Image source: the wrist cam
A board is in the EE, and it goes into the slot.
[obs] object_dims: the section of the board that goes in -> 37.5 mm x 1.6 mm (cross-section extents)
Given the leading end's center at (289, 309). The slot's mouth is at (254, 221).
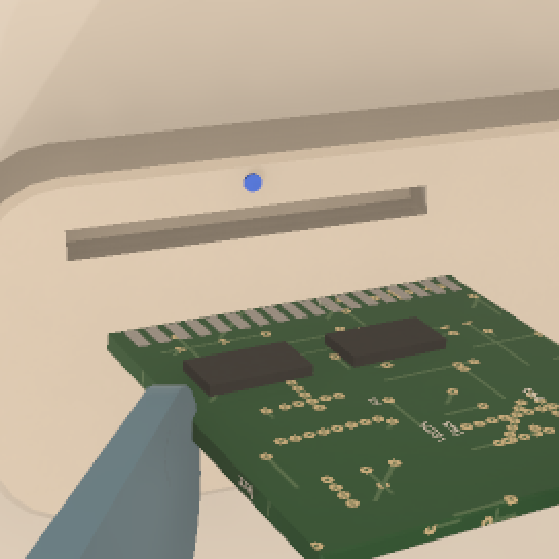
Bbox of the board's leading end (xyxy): [106, 274, 448, 349]
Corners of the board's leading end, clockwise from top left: (107, 332), (448, 274), (447, 288), (106, 349)
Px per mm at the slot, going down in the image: 8.9
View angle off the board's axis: 36 degrees
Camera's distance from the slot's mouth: 16.7 cm
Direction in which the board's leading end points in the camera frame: [-0.57, -0.22, 0.79]
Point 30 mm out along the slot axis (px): (326, 324)
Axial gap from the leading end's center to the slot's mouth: 16.1 mm
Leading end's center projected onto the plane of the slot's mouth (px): (254, 255)
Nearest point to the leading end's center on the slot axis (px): (289, 272)

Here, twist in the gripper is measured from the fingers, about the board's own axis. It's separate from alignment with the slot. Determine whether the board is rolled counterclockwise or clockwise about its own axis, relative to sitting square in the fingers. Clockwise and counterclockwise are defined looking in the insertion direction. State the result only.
Clockwise

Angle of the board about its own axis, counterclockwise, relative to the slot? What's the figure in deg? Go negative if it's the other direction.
-5

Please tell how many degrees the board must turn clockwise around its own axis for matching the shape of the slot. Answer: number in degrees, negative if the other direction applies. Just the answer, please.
-5

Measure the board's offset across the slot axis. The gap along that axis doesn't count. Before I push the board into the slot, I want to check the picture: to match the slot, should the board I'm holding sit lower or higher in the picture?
higher

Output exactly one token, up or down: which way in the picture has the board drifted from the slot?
down

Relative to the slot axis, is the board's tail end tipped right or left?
Right

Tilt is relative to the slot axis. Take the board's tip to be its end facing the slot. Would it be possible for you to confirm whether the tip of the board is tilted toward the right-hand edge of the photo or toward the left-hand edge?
It is tilted toward the left-hand edge.

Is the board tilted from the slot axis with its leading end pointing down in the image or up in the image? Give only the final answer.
Up

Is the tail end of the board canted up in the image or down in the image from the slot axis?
Down
